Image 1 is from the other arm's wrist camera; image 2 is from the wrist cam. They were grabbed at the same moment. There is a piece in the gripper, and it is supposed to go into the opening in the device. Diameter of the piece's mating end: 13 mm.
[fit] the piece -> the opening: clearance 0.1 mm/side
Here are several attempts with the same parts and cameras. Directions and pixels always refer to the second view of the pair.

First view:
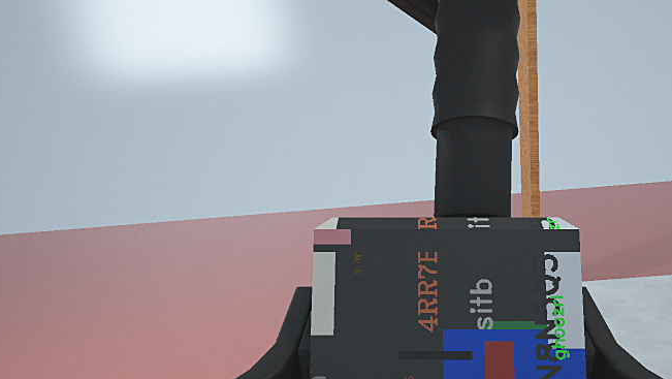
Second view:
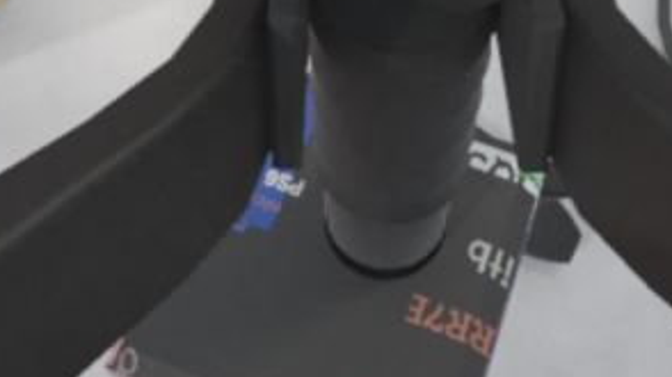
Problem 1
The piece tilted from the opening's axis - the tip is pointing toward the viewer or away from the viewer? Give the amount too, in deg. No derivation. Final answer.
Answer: 2° toward

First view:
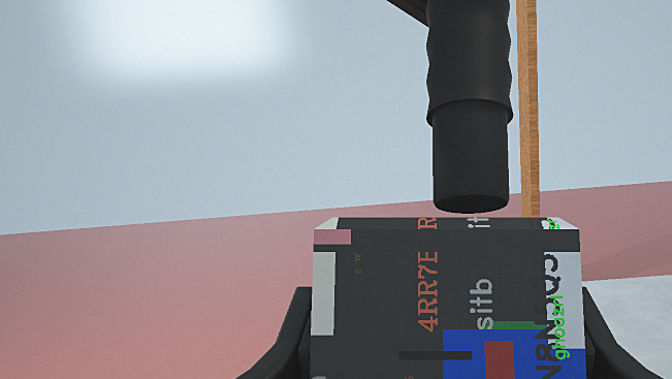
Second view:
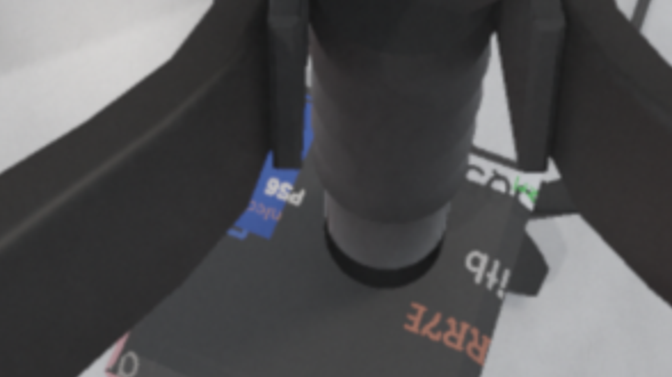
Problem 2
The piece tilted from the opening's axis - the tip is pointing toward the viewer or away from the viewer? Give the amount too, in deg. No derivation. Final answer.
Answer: 0°
